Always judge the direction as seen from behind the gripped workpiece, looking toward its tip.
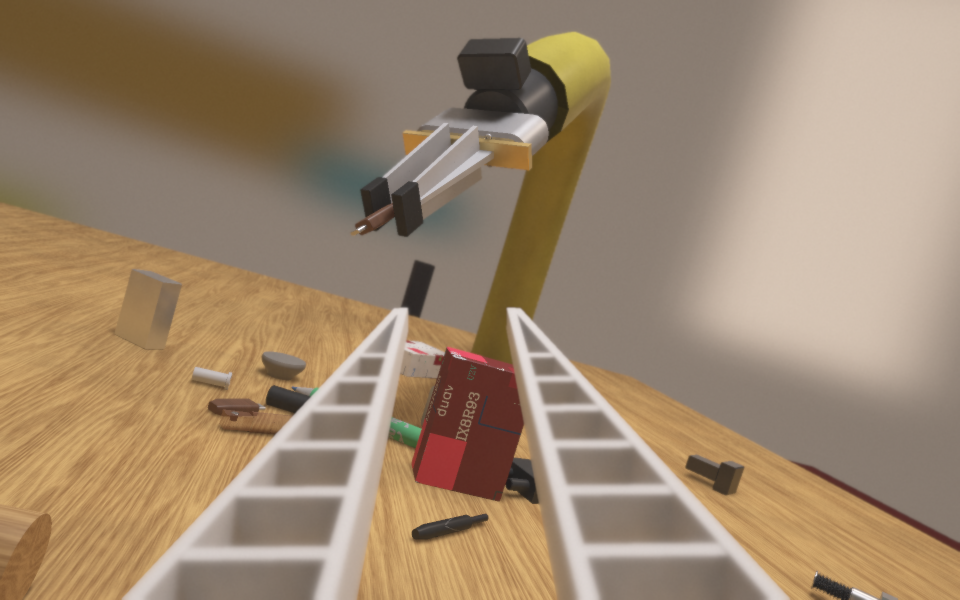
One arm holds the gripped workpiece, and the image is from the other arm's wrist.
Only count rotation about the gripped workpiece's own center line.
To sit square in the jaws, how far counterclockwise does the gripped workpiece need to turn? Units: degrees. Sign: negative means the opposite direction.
29
